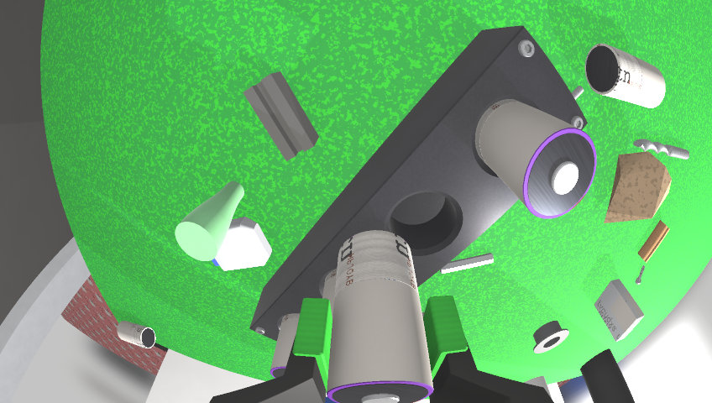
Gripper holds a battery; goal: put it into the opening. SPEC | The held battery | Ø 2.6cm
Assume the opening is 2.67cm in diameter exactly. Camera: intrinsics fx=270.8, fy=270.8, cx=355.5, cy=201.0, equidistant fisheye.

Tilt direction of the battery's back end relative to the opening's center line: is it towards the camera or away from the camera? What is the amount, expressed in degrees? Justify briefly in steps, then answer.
If it were straight, the battery would be seen about 43° from end-on
It's seen about 45° from end-on
Its back end leans 45 - 43 = 2° away from the camera, so its leading end points towards the camera
Answer: 2° away
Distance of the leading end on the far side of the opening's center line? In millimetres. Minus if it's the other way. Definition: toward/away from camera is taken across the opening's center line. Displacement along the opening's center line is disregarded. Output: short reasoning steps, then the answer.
Leading end at (374, 257), opening at (424, 225)
Gap along the axis ≈ 9.8 mm
Pushed straight in, it lands at (373, 240)
Its miss has a component of 4.9 px away from the camera
Scale that way ≈ 2.06 px/mm
Offset = 4.9 / 2.06 = 2.4 mm
Answer: 2.4
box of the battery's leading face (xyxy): [338, 229, 410, 280]
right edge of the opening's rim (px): (458, 219)
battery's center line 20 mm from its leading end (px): (376, 303)
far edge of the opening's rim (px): (427, 251)
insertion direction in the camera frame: [0.02, -0.51, 0.86]
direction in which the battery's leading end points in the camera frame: [0.02, -0.55, 0.83]
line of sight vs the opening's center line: 38°
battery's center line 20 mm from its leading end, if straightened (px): (376, 301)
